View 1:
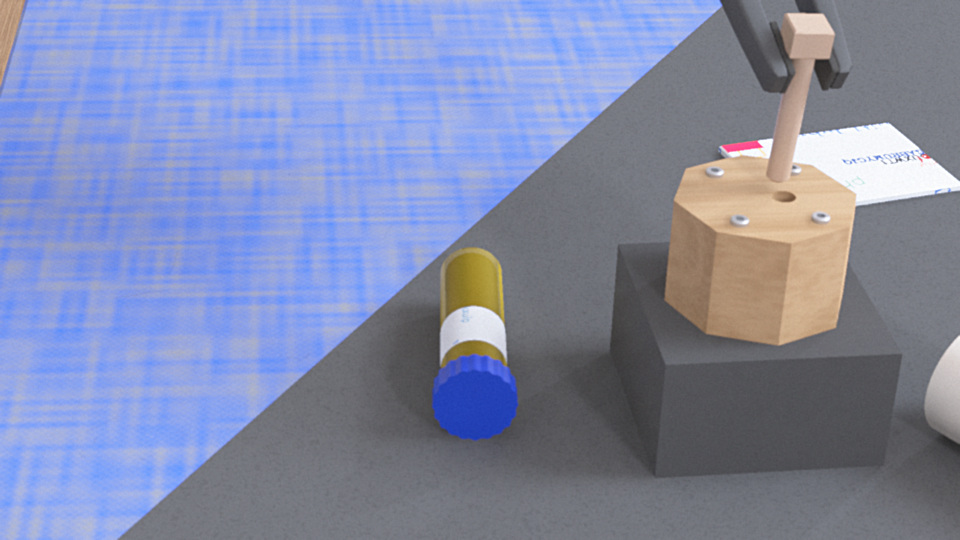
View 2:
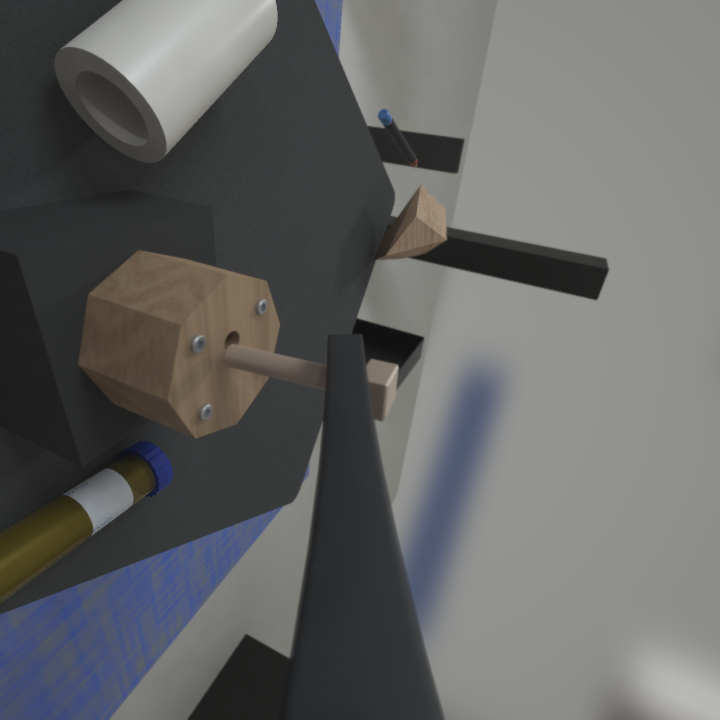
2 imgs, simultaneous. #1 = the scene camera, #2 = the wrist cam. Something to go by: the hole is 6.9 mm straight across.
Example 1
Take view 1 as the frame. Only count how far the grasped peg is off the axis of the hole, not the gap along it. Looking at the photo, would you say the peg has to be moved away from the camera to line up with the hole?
No

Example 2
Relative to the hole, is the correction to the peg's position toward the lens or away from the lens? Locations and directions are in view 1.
Toward the lens

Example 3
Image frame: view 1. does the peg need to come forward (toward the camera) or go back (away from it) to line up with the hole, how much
forward, 5 mm

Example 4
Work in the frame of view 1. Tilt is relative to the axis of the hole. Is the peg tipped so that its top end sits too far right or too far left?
right

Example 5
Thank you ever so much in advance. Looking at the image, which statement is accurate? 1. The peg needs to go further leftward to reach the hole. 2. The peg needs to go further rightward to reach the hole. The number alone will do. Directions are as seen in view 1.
2

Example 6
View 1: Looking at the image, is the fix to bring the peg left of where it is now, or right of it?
The fix is to bring it right.

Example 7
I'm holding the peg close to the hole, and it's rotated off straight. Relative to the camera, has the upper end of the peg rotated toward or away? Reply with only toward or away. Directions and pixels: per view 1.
toward

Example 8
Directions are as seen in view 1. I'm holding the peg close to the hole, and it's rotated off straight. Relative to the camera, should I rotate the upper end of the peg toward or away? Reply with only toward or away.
away

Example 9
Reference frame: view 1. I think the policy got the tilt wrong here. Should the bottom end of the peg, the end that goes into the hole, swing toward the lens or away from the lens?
toward
